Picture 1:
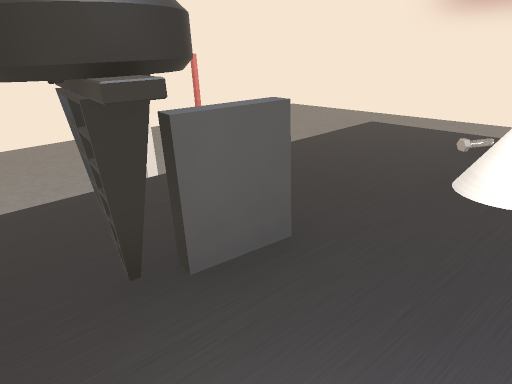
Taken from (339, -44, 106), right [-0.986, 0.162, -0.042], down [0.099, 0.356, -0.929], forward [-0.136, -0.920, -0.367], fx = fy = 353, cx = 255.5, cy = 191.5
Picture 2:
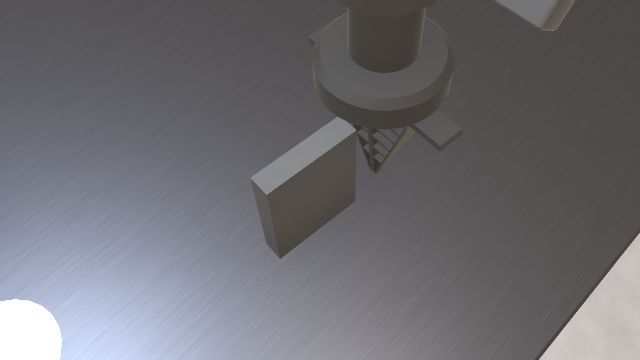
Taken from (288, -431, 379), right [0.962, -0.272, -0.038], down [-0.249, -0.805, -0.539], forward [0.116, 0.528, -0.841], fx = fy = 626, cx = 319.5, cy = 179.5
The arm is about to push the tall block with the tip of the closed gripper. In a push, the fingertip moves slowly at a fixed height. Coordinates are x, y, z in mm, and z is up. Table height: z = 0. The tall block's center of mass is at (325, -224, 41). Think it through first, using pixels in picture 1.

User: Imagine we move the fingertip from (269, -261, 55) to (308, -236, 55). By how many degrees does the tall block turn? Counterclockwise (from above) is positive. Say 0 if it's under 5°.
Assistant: Center of mass: (233, 182)
Path: (312, 134) to (260, 149)
The line of the push goes through the center of mass.
That leaves almost no lever to turn it.
Answer: 0
